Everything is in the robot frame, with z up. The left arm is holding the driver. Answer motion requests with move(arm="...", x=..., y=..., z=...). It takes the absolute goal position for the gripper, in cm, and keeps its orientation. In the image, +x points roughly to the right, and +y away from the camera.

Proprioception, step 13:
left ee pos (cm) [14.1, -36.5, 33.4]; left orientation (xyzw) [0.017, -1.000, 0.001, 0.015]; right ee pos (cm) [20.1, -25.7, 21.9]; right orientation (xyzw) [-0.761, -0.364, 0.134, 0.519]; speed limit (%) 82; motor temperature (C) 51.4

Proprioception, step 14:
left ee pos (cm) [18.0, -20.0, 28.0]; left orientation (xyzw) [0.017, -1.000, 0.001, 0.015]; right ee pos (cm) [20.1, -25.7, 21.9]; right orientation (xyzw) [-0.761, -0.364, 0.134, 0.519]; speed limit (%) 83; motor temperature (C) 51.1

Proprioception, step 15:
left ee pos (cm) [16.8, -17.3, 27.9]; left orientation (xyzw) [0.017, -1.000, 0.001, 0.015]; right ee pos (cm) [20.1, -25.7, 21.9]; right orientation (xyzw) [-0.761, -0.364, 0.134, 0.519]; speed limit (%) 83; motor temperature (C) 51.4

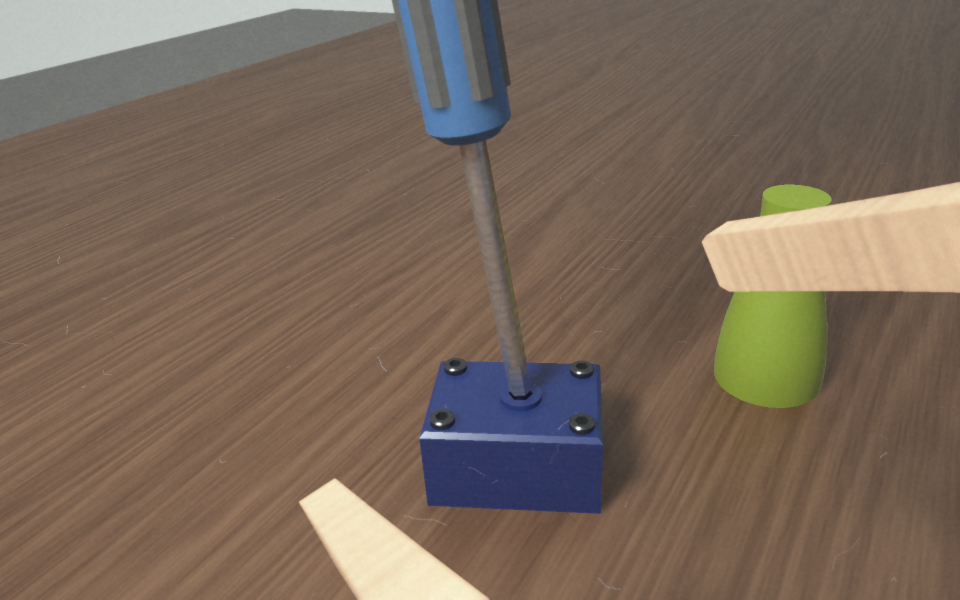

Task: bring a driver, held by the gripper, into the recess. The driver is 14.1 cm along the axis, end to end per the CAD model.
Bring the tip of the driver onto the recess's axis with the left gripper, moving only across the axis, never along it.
move(arm="left", x=16.8, y=-17.4, z=27.9)
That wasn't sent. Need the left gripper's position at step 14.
[18.0, -20.0, 28.0]
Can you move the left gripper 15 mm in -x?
move(arm="left", x=15.3, y=-17.3, z=27.9)
